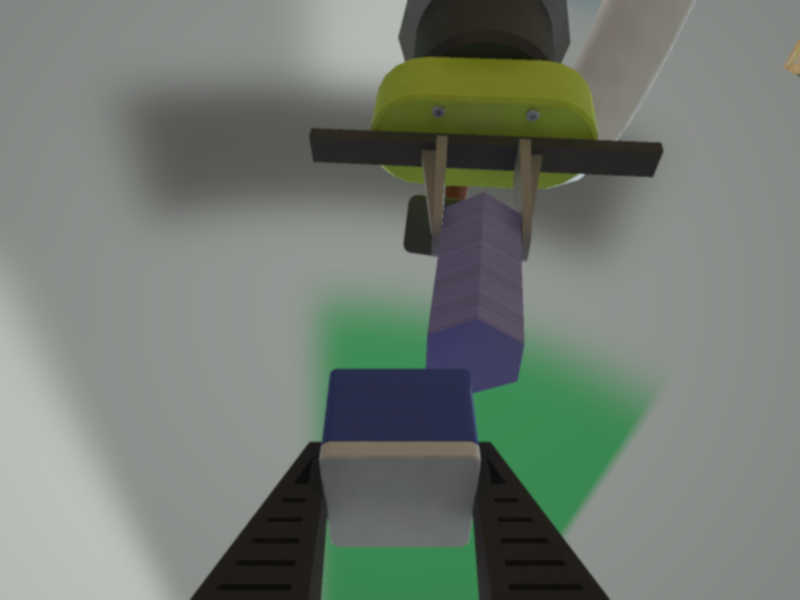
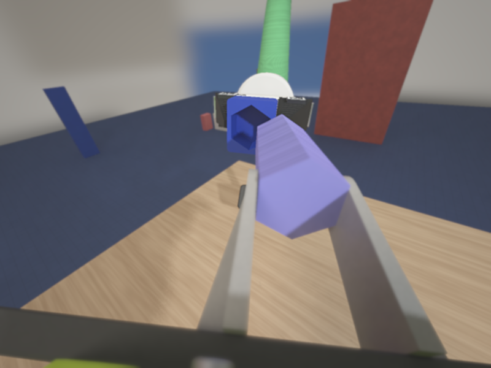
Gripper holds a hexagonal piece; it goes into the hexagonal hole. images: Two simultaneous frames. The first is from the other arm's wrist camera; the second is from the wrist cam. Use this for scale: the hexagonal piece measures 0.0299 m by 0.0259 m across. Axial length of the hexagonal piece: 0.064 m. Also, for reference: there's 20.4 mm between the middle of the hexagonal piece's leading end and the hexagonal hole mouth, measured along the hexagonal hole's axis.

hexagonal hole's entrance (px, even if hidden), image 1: (399, 419)
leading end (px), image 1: (473, 358)
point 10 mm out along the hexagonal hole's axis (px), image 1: (399, 388)
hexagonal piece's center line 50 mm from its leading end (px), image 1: (479, 251)
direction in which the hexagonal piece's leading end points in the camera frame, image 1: [-0.13, 0.65, -0.75]
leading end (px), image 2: (278, 140)
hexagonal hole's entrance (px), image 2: (250, 128)
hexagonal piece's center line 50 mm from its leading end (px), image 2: (292, 182)
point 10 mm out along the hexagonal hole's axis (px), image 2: (247, 132)
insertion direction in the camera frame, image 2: [0.17, -0.49, 0.85]
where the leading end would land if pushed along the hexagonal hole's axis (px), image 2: (279, 131)
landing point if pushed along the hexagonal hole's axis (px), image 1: (480, 418)

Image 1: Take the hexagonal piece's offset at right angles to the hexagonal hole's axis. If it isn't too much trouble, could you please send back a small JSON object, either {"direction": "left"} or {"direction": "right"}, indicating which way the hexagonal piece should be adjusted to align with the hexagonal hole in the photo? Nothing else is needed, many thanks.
{"direction": "left"}

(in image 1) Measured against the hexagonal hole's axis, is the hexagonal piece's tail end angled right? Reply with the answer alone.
yes

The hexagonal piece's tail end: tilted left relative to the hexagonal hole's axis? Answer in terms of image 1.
no

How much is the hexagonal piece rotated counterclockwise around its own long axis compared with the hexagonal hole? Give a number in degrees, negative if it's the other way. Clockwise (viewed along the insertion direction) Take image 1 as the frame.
0
